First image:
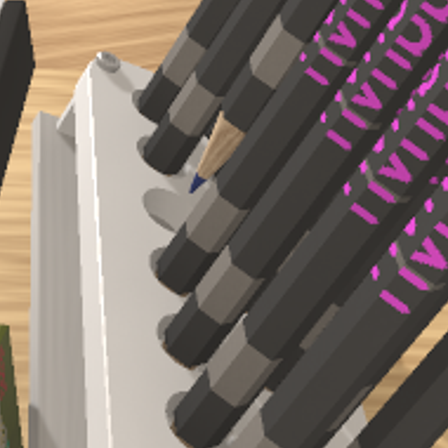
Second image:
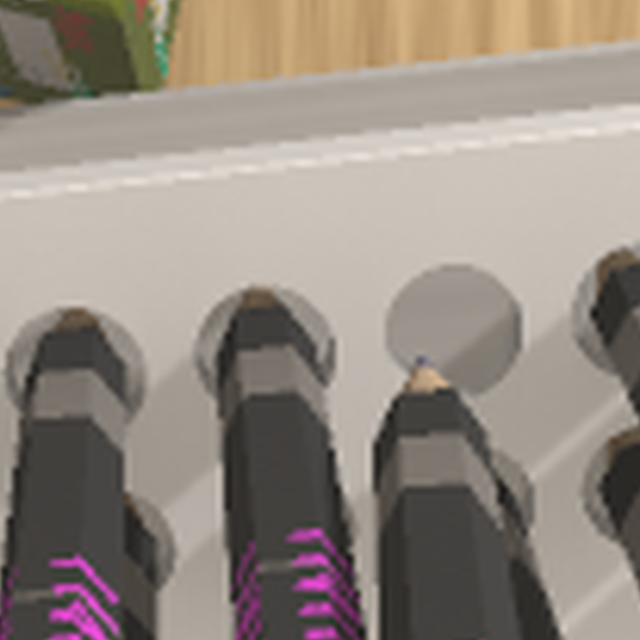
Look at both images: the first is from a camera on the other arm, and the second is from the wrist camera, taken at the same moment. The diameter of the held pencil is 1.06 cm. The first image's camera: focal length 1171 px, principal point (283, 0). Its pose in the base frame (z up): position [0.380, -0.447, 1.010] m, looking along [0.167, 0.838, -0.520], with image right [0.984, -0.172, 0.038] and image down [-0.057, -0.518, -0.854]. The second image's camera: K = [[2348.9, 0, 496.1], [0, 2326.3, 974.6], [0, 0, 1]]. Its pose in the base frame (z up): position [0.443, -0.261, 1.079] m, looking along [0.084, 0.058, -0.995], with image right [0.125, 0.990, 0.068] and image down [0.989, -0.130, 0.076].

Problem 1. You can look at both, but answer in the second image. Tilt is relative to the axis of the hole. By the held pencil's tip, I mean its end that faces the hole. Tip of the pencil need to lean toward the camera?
Yes
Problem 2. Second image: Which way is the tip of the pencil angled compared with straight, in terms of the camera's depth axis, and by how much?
Away from the camera, 3.5°
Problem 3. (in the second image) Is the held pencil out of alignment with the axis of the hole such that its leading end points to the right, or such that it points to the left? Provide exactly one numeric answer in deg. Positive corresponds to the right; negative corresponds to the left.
2.9
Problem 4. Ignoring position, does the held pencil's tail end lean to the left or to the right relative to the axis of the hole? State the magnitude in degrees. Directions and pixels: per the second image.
Left, 2.9°
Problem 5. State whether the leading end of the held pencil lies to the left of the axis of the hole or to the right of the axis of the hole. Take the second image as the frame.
Left
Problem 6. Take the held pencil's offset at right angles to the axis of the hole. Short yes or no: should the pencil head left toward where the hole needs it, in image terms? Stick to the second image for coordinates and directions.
No
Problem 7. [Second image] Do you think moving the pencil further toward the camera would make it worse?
Yes
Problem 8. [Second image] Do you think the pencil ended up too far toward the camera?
Yes
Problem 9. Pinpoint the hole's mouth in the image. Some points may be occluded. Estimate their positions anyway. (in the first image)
(170, 210)
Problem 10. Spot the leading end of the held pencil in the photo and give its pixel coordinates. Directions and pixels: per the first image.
(191, 191)
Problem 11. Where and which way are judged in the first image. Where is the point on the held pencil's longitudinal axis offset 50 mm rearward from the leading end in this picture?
(302, 24)
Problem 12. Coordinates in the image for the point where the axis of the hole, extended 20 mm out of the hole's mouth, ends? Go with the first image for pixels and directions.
(214, 147)
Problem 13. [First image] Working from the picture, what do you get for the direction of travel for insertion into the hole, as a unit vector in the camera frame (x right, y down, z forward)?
[-0.52, 0.77, 0.37]
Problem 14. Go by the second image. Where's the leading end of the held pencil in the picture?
(422, 363)
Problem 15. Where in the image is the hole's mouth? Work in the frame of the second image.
(454, 333)
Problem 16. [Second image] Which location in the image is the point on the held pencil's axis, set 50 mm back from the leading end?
(439, 541)
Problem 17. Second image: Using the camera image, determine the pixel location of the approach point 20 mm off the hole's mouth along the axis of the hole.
(475, 400)
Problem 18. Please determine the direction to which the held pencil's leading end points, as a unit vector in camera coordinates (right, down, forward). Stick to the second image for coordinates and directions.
[-0.06, -0.52, 0.85]
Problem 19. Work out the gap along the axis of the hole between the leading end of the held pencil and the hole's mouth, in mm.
9.8 mm
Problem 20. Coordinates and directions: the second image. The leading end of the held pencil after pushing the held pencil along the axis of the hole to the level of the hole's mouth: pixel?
(413, 331)
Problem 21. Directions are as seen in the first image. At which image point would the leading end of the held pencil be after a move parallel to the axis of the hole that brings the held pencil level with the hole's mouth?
(169, 222)
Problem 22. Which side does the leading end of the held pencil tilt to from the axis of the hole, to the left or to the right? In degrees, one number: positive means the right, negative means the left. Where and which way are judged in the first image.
0.9
